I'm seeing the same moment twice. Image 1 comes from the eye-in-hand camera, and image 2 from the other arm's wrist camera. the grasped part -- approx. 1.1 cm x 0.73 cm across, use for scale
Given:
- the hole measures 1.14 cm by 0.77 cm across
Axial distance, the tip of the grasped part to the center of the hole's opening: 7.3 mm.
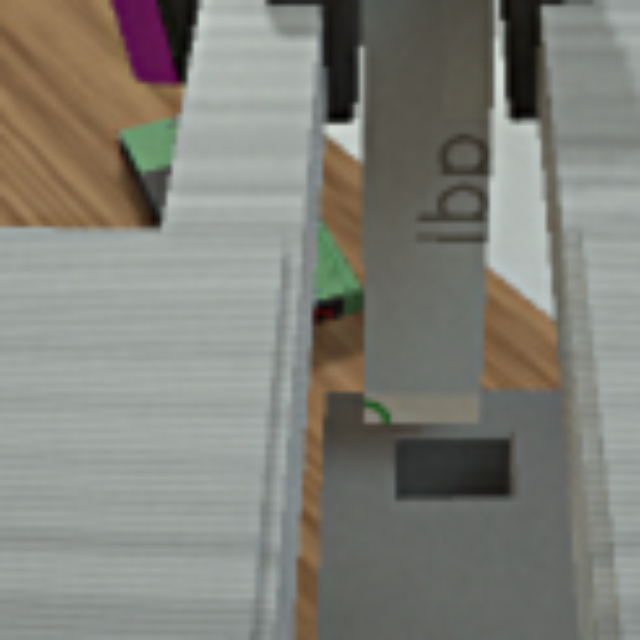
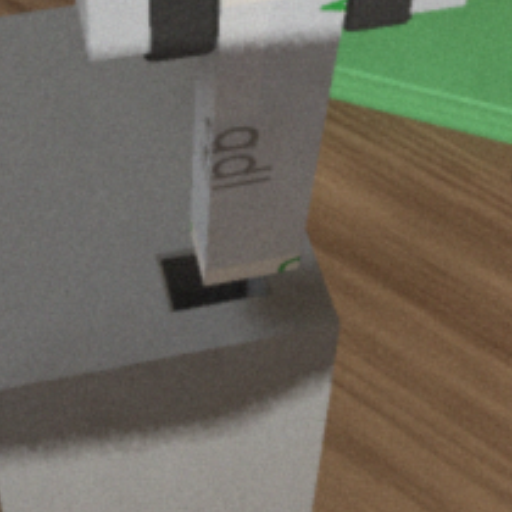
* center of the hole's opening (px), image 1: (452, 464)
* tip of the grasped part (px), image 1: (422, 399)
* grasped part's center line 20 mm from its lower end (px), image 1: (425, 231)
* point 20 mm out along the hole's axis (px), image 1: (453, 327)
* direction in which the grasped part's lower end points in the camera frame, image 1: [-0.01, 0.92, 0.39]
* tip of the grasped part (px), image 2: (243, 249)
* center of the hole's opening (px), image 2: (213, 274)
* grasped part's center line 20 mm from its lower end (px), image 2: (253, 158)
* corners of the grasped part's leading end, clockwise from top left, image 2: (190, 230), (281, 213), (297, 268), (204, 286)
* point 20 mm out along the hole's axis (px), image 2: (216, 166)
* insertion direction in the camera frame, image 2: [0.02, 0.73, 0.68]
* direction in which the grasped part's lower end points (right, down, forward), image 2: [0.01, 0.62, 0.79]
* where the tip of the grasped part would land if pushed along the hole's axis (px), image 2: (241, 285)
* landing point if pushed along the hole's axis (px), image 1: (422, 447)
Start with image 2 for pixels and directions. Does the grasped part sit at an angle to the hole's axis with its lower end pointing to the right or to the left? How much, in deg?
1 degree left
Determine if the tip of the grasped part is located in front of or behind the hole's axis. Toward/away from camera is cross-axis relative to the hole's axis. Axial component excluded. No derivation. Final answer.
in front
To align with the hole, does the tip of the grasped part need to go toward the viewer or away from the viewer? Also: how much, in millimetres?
1 mm away
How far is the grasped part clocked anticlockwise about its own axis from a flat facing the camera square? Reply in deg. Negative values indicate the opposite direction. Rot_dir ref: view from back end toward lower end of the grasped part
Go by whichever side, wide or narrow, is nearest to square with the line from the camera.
19
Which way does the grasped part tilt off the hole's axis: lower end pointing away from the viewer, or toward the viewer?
away
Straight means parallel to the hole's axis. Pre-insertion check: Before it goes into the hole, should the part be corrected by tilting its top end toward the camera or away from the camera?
Its top end should be tilted 9° away from the camera.
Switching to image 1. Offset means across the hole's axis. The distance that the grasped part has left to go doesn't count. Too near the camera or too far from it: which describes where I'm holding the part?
Too far from it.
